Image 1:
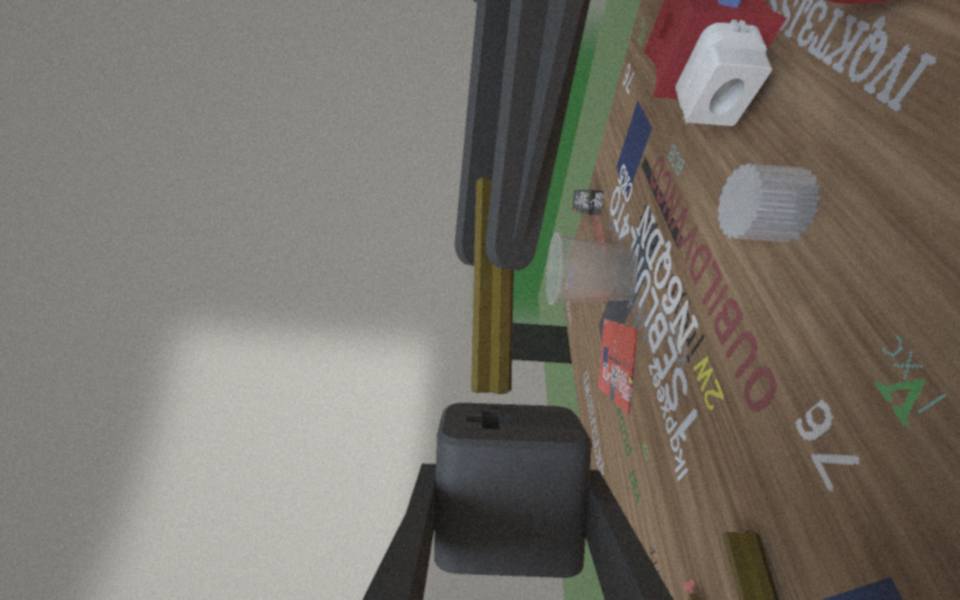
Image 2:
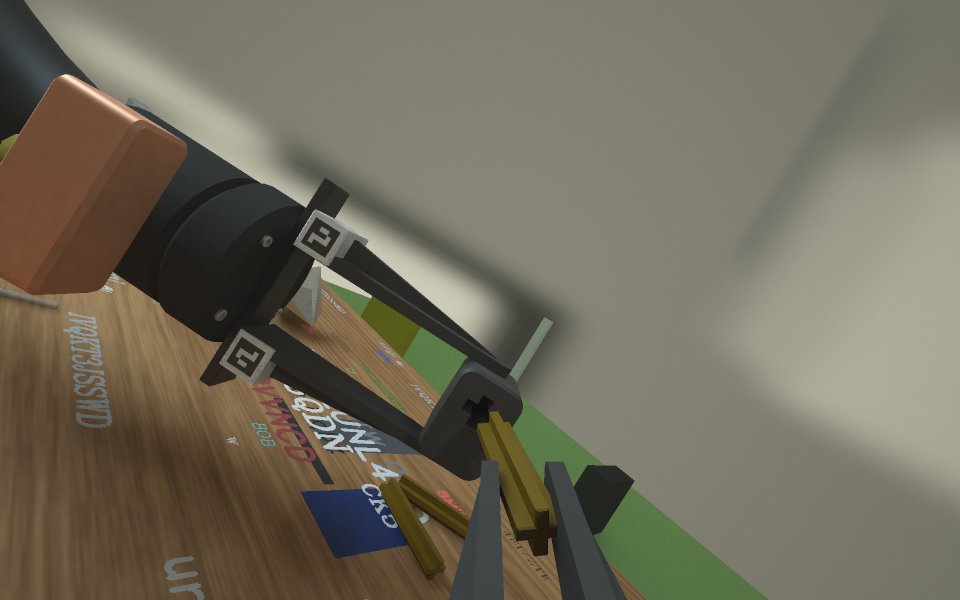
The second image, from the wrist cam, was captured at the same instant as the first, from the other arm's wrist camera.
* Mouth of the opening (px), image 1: (490, 419)
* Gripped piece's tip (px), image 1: (491, 392)
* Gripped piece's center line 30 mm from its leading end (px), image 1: (493, 288)
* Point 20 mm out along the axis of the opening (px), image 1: (493, 347)
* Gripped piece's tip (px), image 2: (492, 426)
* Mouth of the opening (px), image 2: (479, 413)
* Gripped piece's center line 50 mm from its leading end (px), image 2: (528, 503)
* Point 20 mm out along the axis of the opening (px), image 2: (478, 429)
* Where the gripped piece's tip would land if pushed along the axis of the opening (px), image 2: (492, 422)
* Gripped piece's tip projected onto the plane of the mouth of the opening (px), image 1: (490, 410)

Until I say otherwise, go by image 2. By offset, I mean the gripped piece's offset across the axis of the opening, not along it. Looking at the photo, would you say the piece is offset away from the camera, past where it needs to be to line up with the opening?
Yes

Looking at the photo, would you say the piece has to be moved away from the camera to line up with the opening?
No

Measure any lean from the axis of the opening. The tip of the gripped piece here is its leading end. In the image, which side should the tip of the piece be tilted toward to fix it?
Right

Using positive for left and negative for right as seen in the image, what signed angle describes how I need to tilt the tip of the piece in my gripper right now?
-10°

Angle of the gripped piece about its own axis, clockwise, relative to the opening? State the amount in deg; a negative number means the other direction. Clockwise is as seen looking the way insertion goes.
-32

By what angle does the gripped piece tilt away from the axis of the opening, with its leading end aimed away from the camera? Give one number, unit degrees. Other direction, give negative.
-6

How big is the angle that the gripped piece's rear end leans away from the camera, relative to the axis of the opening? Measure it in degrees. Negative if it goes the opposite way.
6
